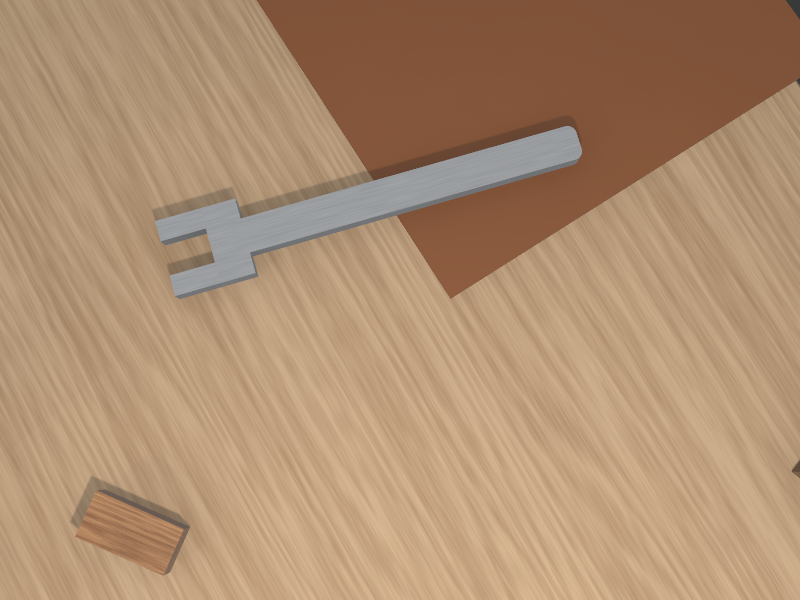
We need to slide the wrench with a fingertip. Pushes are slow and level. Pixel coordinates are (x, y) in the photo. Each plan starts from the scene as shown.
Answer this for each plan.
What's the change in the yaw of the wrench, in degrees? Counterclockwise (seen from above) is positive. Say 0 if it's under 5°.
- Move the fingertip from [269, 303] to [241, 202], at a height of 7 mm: -19
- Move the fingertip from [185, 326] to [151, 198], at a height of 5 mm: -25
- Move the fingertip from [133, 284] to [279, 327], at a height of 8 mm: 21
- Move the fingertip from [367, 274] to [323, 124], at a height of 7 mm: -26
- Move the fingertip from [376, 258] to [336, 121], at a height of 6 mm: 31
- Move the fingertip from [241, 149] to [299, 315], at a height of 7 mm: 29
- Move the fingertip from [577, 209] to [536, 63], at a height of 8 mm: 23
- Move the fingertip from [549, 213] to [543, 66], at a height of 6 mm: 21
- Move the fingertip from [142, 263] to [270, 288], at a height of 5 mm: 14
